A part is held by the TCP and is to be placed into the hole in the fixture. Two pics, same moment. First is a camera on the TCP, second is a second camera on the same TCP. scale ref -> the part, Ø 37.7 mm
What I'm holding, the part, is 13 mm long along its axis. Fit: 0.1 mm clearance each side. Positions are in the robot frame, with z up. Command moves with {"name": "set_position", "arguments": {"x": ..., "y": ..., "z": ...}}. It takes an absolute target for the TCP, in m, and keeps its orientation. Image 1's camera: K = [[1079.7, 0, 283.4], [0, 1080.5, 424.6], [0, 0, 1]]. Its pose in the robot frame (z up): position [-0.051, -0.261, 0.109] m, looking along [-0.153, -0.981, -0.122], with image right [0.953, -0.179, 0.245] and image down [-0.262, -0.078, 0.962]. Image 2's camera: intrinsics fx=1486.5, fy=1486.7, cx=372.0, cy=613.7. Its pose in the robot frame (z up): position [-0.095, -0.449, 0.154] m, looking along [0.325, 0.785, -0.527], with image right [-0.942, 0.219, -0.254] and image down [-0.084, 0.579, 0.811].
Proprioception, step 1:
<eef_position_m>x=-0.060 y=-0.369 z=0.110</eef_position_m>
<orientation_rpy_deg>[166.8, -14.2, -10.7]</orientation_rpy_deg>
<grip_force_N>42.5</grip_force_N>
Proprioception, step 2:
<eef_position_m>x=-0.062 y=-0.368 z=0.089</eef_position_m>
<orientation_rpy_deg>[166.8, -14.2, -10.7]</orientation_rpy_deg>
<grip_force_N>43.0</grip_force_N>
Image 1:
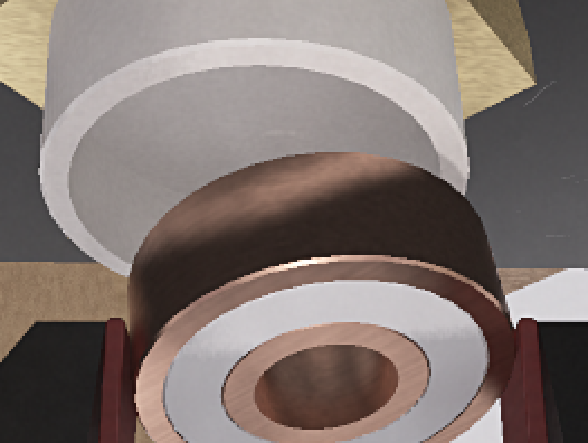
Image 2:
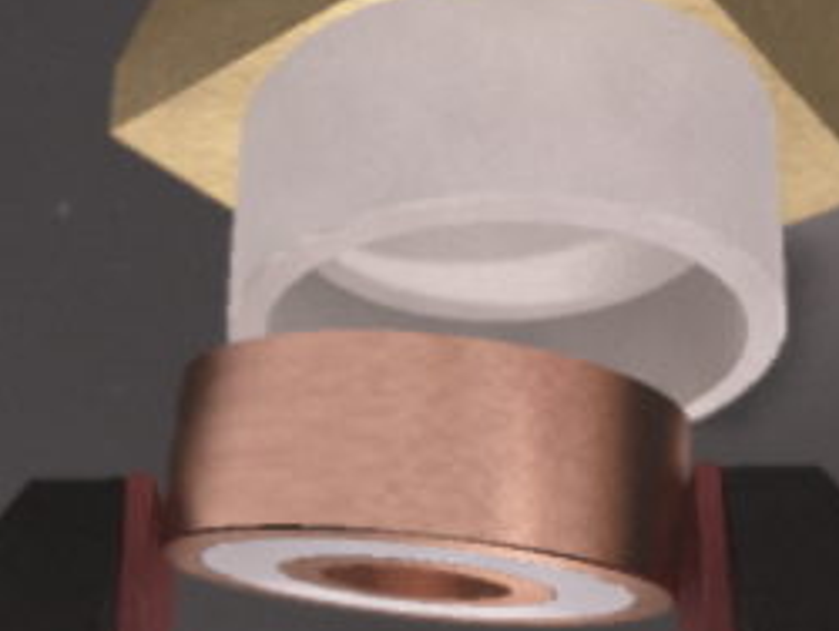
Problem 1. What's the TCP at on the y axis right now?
-0.368 m
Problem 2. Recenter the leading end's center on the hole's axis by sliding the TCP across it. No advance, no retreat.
{"name": "set_position", "arguments": {"x": -0.066, "y": -0.362, "z": 0.086}}
